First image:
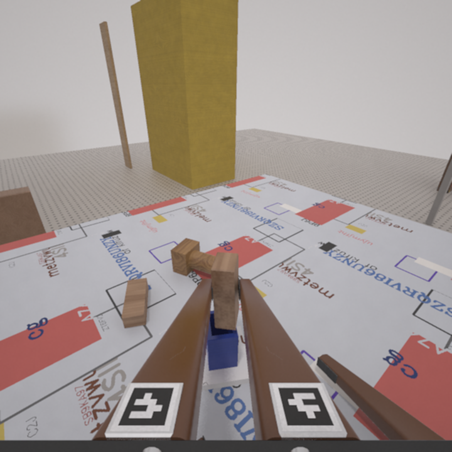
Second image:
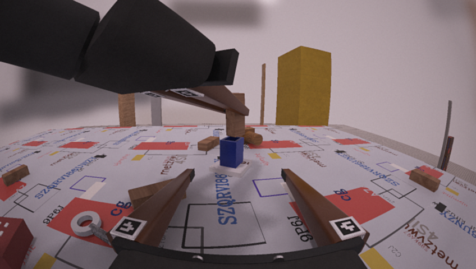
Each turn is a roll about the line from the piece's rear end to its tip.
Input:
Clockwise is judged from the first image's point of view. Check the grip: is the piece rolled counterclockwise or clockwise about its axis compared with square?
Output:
Clockwise

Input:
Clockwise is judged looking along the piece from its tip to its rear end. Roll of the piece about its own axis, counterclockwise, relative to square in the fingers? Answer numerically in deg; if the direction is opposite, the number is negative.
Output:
9.9

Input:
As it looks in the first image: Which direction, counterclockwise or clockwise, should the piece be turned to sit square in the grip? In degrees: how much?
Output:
Counterclockwise, 9.9°

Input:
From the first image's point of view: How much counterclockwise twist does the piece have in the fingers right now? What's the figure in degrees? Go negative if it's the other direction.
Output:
-9.9
